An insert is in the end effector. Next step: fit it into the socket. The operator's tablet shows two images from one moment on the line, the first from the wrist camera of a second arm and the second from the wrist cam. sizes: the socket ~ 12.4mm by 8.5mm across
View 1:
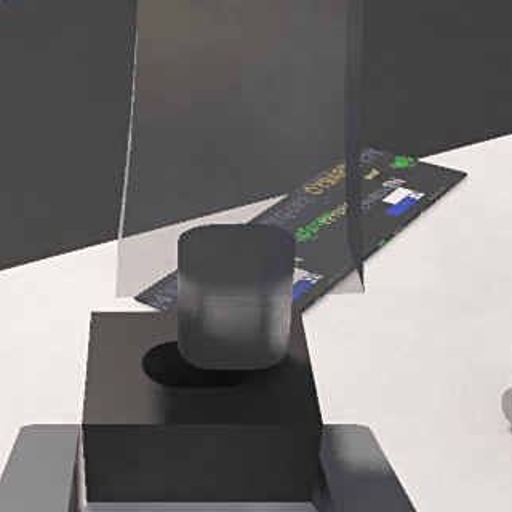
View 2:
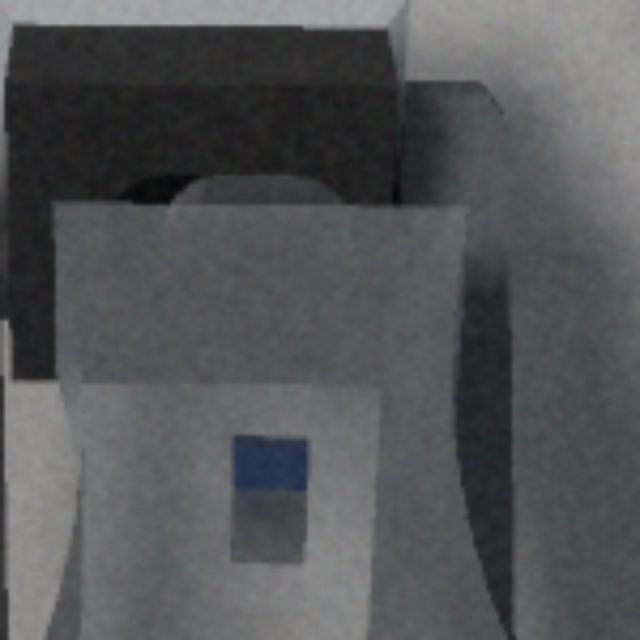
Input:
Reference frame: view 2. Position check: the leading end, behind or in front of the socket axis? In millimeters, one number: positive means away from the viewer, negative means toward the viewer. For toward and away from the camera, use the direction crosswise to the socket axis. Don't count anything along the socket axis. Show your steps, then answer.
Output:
View 2: leading end at (256, 232), socket at (198, 239)
View 1: leading end at (232, 349), socket at (199, 363)
Let g be the gap along the axis, d the offset away from view 2's camera, and s the offset to the right in view 2
s ≈ 3.7 mm
In view 2 it looks -0.3 mm out along the axis: 0.39 g + 0.92 d - 0.02 s = -0.3
In view 1 it looks 1.6 mm out along the axis: 0.8 g - 0.59 d + 0.07 s = 1.6
Solving: g = 1.1 mm, d = -0.7 mm
Answer: -0.7
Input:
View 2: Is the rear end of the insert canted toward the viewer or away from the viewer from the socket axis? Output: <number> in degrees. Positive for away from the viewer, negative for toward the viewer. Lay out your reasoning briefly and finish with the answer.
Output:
If it were straight, the insert would be seen about 23° from end-on
It's seen about 21° from end-on
Its rear end leans 23 - 21 = 2° toward the viewer, so its leading end points away from the viewer
Answer: -2
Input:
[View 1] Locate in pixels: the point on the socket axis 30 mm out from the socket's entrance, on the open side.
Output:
(209, 91)
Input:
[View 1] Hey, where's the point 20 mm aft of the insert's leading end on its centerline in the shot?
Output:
(239, 174)
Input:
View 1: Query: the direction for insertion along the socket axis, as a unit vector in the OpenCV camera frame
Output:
[0.00, 0.76, 0.65]
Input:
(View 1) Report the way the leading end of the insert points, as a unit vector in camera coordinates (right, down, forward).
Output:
[0.02, 0.79, 0.62]
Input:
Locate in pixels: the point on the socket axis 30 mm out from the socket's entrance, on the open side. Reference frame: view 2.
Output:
(203, 460)
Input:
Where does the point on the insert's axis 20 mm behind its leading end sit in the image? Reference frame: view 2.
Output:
(261, 359)
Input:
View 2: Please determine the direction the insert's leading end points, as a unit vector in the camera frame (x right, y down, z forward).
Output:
[0.03, -0.50, 0.87]
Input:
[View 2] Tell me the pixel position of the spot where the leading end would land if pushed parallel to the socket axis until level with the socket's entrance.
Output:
(256, 225)
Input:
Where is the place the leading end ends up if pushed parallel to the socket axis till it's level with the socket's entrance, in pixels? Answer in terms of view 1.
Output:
(232, 358)
